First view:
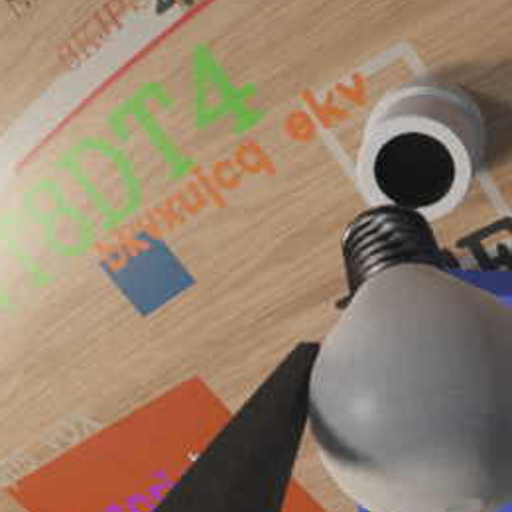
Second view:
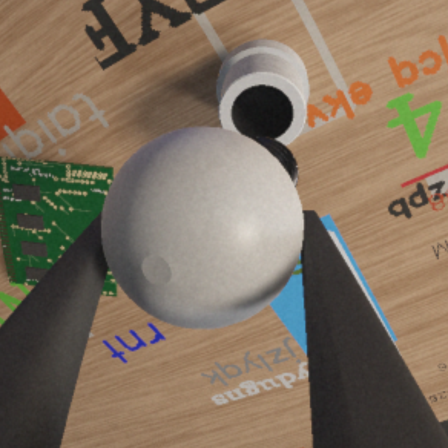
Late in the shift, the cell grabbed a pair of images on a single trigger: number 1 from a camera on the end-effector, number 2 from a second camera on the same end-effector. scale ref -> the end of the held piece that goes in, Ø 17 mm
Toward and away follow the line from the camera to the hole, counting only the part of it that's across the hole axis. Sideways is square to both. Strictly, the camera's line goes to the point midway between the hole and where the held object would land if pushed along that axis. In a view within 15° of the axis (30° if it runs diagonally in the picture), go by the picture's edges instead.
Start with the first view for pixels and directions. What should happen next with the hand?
Tilt the held piece's back end 21 degrees to the left and 7 degrees toward the viewer, pivoting on its leading end. Move the held piece 1 mm to the right and 1 mm toward the viewer. Then guide it straight in.
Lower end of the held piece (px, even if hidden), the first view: (386, 239)
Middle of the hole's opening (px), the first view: (414, 170)
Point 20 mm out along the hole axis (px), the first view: (401, 207)
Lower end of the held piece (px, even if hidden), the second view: (265, 170)
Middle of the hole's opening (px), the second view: (262, 113)
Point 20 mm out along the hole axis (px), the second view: (261, 145)
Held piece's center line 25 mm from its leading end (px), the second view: (228, 204)
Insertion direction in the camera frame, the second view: [0.00, -0.60, 0.80]
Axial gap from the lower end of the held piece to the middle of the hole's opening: 33 mm
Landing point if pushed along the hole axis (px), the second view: (265, 112)
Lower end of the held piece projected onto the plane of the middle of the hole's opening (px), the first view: (409, 172)

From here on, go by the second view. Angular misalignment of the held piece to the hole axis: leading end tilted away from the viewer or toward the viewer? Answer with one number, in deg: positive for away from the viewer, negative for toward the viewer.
14
